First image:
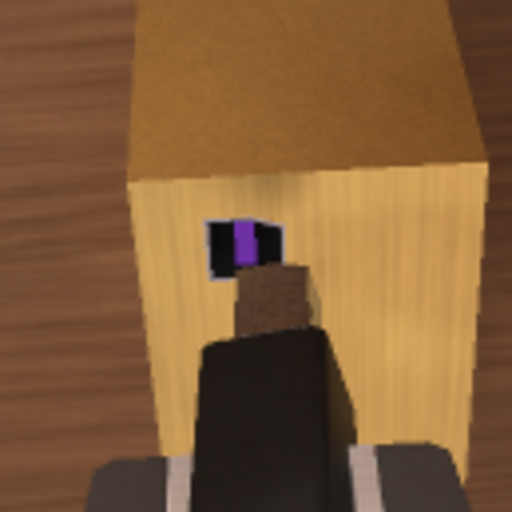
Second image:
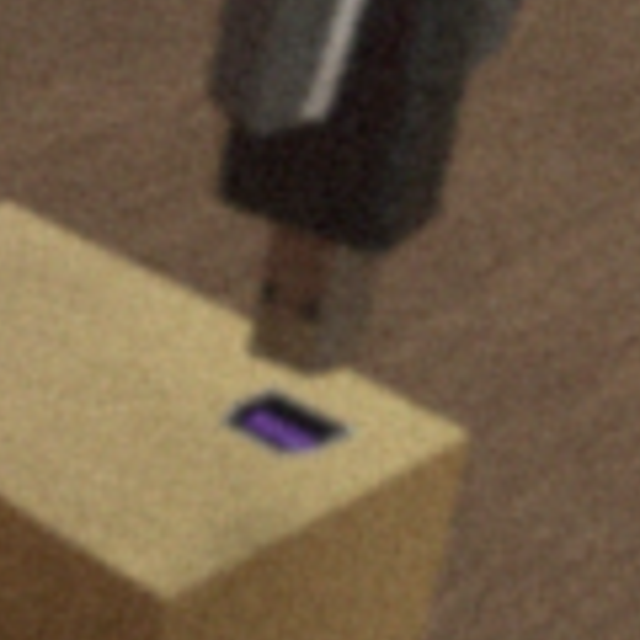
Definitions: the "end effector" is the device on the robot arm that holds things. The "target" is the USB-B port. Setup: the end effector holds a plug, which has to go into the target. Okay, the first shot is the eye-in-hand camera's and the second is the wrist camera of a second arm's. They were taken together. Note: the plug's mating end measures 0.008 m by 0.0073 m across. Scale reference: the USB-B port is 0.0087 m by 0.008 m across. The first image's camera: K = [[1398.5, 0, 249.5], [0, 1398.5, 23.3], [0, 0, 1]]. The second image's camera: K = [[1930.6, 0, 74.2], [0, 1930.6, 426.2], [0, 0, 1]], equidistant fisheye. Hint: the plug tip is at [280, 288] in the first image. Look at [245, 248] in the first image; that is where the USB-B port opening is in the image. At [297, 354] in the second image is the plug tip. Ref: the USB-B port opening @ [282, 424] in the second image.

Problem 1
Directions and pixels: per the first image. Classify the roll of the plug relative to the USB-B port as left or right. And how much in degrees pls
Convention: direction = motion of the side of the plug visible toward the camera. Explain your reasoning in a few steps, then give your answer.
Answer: Across its tip, its midline runs from [247, 294] to [314, 282]
Matched to the USB-B port, that would run from [246, 289] to [315, 288]
So it's rolled about 13° left
Answer: 13 degrees left

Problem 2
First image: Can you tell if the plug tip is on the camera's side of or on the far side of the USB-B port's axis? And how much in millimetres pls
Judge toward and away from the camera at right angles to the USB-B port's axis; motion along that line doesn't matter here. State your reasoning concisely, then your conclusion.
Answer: The first image: tip at [280, 288], USB-B port at [245, 248]
The second image: tip at [297, 354], USB-B port at [282, 424]
Let g be the gap along the axis, d the offset away from the first image's camera, and s the offset to the right in the first image
s ≈ 3.5 mm
In the first image it looks 4.3 mm out along the axis: 0.7 g + 0.71 d - 0.01 s = 4.3
In the second image it looks 0.2 mm across the axis (right is positive): -0.83 d - 0.56 s = 0.2
Solving: g = 8.8 mm, d = -2.6 mm
Answer: 2.6 mm to the camera's side

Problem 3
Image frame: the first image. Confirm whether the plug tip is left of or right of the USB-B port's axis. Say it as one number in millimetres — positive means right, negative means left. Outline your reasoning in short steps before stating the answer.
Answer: Tip at [280, 288], USB-B port at [245, 248]
Gap along the axis ≈ 8.8 mm
Pushed straight in, it lands at [276, 229]
Its miss has a component of 32.1 px right
Scale that way ≈ 9.09 px/mm
Offset = 32.1 / 9.09 = 3.5 mm
Answer: +3.5

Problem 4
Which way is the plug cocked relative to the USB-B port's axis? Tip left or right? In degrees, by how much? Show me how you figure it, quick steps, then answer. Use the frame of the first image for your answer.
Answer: Tip at [280, 288]
20 mm back along its center line: [278, 447]
If it were straight, that would be at [292, 447]
The difference has a component of 13.6 px left
At about 10.79 px/mm, that's 13.6 / 10.79 = 1.3 mm
Its back end leans asin(1.3 / 20) = 4° that way, so its tip points right
Answer: 4 degrees right
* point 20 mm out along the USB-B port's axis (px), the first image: [252, 392]
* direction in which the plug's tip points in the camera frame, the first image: [0.03, -0.58, 0.81]
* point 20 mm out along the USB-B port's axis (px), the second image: [319, 202]
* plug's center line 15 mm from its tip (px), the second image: [333, 176]
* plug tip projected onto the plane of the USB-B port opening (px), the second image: [280, 450]
